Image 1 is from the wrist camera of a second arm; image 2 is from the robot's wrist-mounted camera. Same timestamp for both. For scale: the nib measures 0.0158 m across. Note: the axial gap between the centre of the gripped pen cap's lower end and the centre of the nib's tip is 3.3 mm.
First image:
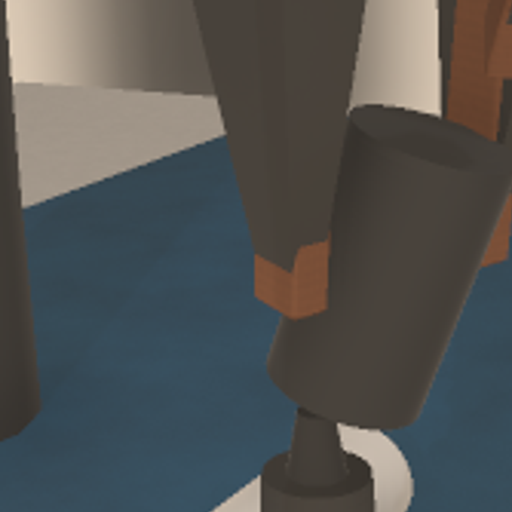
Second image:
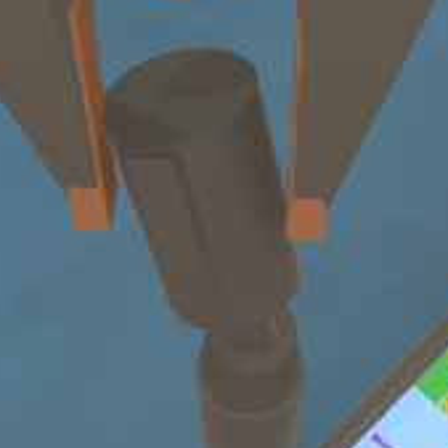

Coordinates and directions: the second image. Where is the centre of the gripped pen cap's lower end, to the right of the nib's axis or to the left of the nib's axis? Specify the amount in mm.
left, 2.7 mm
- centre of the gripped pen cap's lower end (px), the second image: (233, 281)
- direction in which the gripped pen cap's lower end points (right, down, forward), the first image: [-0.23, 0.87, 0.45]
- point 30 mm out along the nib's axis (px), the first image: (311, 181)
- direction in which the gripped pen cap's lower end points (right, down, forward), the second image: [0.27, 0.59, 0.76]

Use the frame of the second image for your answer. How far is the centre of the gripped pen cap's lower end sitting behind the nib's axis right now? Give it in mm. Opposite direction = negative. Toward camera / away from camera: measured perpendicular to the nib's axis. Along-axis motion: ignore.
2.1
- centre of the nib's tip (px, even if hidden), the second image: (251, 304)

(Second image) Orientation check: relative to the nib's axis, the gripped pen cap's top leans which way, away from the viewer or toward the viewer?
away
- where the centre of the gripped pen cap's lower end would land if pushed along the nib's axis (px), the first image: (342, 409)
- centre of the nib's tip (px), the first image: (315, 410)
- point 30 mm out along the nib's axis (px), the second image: (252, 187)
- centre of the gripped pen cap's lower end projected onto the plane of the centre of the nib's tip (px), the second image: (233, 292)

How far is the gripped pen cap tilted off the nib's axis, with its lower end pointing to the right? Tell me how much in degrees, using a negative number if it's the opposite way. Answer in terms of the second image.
11

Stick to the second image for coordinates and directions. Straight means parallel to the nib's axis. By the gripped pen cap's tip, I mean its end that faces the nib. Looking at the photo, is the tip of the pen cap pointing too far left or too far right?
It's pointing too far right.
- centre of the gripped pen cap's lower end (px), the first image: (342, 386)

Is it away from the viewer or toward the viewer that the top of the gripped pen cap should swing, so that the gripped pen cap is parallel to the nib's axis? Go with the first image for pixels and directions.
away

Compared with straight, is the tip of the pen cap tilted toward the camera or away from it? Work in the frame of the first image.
The tip is tilted 4° away from the camera.
